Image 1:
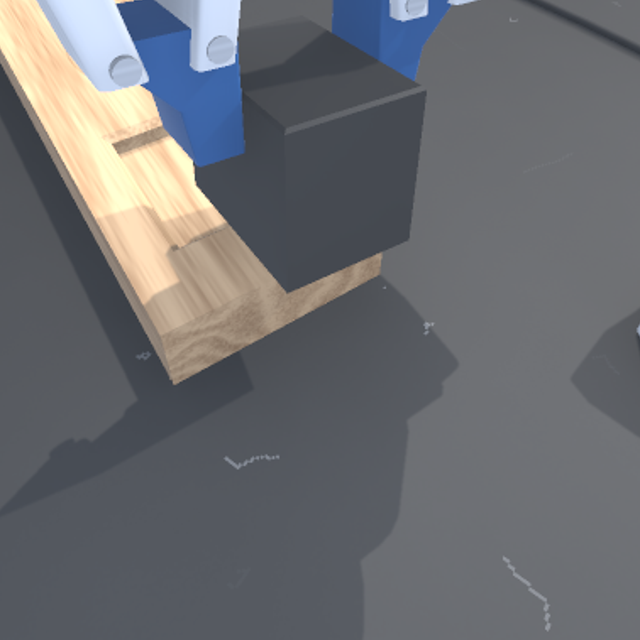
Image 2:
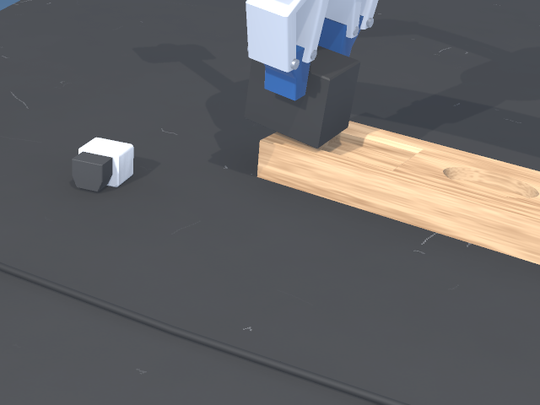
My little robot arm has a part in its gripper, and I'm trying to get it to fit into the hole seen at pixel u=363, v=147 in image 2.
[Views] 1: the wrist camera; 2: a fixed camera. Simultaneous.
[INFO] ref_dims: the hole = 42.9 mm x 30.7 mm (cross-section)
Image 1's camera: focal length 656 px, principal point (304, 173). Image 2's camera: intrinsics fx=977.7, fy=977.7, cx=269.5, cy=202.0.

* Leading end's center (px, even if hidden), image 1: (296, 213)
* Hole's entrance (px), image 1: (198, 162)
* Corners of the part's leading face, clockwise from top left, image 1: (199, 187), (302, 153), (404, 241), (288, 292)
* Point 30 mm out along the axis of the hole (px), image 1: (182, 61)
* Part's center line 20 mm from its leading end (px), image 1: (295, 135)
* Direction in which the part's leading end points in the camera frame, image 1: [0.00, 0.82, 0.57]
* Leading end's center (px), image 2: (296, 123)
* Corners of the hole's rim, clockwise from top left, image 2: (308, 144), (338, 127), (418, 149), (390, 168)
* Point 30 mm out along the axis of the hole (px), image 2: (371, 86)
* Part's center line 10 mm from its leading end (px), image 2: (299, 105)
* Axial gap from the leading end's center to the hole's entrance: 5.8 mm
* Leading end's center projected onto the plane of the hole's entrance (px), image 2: (295, 134)
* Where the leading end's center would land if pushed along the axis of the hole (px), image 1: (296, 231)
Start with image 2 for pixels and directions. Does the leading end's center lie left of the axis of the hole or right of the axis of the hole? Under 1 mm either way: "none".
Left
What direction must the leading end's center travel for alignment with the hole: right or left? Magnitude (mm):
33.3 mm right
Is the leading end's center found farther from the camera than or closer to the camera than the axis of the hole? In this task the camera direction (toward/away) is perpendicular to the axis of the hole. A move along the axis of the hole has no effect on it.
Farther
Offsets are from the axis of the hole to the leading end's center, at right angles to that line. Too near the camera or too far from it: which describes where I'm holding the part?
Too far from it.
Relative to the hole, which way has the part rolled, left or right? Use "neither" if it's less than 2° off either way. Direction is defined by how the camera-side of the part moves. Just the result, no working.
neither
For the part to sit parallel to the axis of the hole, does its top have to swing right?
No
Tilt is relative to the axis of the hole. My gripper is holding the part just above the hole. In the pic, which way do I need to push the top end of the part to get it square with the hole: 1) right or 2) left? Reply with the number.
2
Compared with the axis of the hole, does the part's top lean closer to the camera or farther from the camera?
Closer
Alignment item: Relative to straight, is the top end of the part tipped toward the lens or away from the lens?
The top end is tipped 8° toward the lens.
